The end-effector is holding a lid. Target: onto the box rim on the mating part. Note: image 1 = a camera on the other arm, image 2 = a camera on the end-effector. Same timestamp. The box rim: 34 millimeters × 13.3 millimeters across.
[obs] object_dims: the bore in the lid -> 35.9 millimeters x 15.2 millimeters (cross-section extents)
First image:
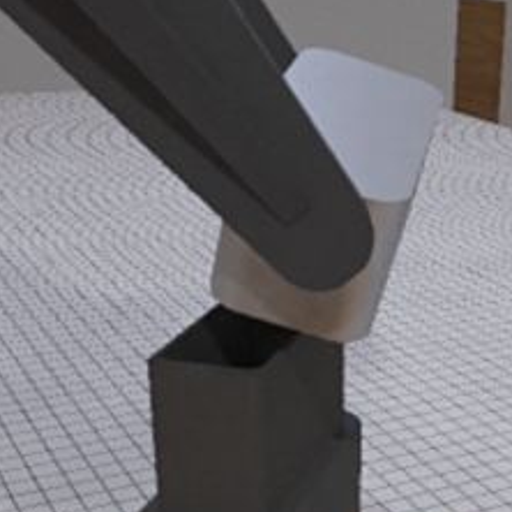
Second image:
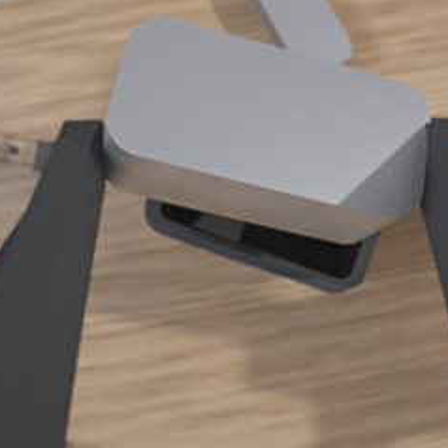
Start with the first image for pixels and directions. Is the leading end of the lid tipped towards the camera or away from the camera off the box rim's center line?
Away
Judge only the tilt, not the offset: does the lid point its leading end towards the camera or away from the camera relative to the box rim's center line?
Away
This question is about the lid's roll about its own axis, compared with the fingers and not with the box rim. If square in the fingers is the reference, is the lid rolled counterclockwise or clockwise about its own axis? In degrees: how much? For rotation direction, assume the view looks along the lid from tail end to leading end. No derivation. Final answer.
Clockwise, 11 degrees
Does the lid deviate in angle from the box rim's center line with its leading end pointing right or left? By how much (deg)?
Left, 12 degrees
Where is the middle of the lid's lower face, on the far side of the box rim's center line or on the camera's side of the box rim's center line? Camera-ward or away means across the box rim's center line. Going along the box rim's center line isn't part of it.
Far side
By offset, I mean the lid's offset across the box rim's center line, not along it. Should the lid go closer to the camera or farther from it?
Closer
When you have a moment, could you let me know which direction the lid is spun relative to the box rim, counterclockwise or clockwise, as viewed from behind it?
Counterclockwise
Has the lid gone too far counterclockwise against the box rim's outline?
Yes
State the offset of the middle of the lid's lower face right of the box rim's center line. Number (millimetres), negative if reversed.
7
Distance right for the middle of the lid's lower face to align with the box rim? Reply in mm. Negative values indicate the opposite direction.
-7
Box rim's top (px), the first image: (255, 320)
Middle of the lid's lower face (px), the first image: (318, 249)
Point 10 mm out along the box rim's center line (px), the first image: (253, 236)
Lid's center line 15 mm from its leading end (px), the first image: (348, 129)
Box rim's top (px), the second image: (265, 212)
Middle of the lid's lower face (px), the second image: (246, 157)
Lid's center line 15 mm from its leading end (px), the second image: (274, 120)
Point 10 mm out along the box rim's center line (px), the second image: (268, 211)
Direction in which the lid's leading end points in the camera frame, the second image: [-0.20, 0.34, 0.92]
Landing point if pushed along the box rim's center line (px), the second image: (246, 161)
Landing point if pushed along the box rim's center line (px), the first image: (318, 312)
